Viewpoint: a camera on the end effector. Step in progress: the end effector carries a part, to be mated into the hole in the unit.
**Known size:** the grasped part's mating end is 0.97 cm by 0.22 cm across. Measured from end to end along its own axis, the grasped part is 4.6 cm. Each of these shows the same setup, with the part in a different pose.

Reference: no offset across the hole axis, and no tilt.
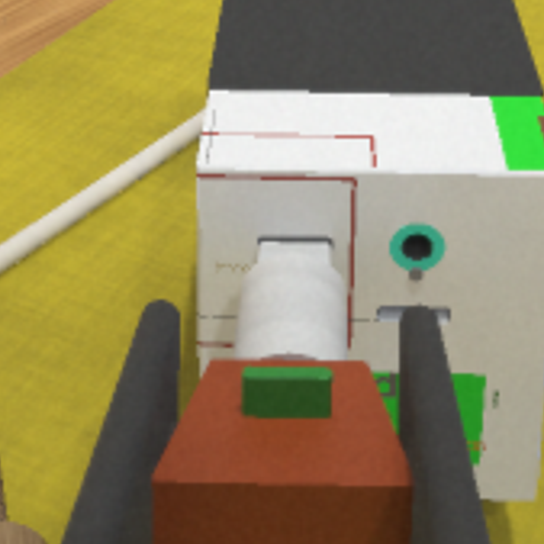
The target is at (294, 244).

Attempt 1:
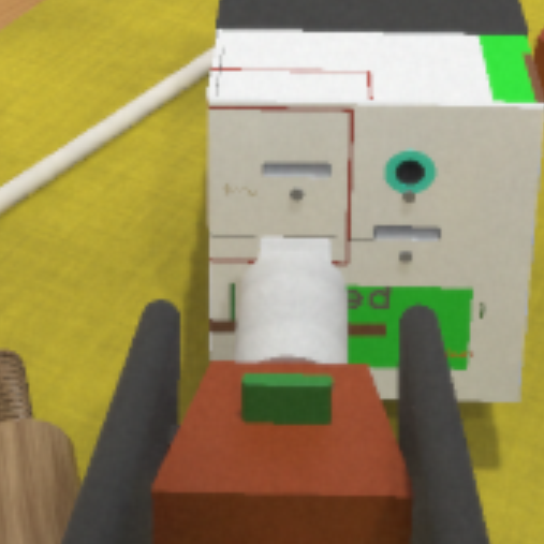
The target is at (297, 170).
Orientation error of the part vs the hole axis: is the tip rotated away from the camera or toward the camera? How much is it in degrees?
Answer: 0 degrees

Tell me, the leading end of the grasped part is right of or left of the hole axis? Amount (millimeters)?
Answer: right, 0.1 mm

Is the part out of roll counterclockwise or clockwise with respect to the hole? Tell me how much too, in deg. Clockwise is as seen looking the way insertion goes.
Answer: 0 degrees

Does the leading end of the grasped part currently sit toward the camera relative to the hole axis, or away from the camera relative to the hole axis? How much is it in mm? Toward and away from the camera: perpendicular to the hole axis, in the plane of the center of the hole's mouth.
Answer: toward, 0.1 mm

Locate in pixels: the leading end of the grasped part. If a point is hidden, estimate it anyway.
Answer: (295, 244)

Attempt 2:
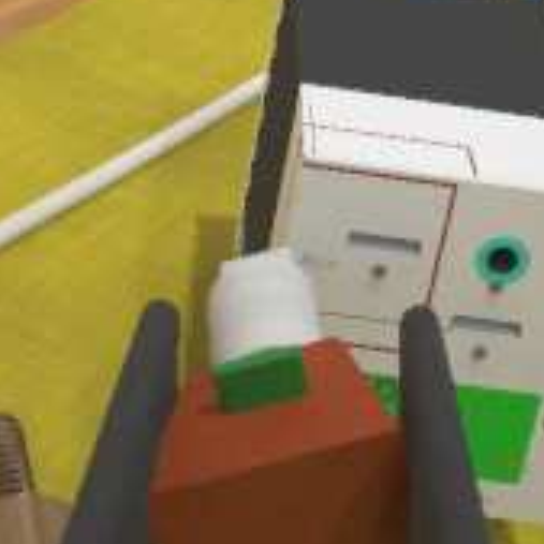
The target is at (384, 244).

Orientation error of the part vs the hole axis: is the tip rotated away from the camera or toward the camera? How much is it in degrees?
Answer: away, 3 degrees

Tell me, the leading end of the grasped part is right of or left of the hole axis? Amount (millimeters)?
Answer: left, 17.5 mm

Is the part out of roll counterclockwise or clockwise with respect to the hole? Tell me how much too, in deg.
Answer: counterclockwise, 22 degrees

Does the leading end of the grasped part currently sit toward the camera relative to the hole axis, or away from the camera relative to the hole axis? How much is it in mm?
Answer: away, 0.1 mm

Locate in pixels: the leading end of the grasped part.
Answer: (256, 261)

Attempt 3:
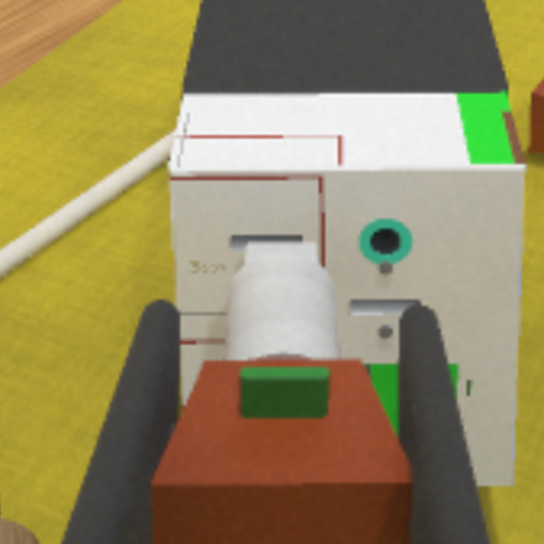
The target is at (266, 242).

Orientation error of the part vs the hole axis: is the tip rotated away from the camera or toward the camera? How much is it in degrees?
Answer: 0 degrees

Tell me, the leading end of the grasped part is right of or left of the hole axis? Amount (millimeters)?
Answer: right, 2.1 mm

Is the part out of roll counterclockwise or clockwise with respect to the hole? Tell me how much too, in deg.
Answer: clockwise, 2 degrees

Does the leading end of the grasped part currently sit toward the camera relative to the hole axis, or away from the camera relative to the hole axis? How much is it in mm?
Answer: toward, 3.1 mm

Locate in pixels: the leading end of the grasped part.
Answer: (281, 249)

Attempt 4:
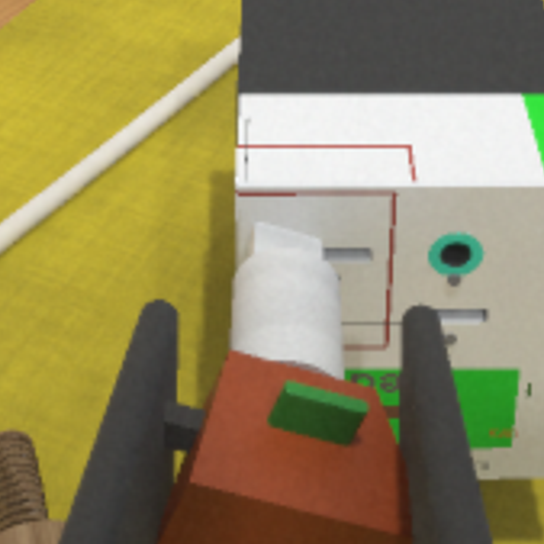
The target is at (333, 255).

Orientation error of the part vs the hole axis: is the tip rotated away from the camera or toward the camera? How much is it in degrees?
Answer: 0 degrees

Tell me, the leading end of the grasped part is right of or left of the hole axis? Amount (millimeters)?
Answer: left, 6.3 mm

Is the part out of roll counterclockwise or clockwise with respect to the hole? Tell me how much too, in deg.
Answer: clockwise, 20 degrees

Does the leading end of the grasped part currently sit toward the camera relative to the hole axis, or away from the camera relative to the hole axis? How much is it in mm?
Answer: toward, 3.8 mm

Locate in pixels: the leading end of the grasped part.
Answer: (286, 235)

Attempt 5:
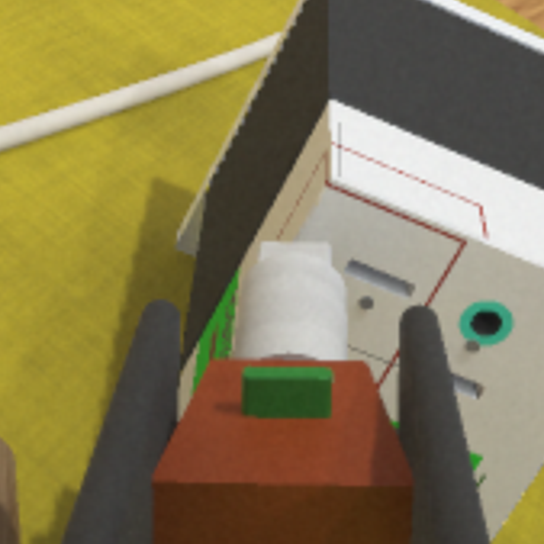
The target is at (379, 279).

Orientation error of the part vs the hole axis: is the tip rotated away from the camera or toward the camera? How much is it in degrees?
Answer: 0 degrees

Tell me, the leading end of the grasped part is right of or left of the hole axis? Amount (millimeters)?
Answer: left, 11.5 mm

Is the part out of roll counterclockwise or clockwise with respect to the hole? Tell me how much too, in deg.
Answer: counterclockwise, 25 degrees

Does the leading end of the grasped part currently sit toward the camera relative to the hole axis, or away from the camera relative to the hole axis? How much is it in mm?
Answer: toward, 6.6 mm

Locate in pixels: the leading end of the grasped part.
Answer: (294, 249)
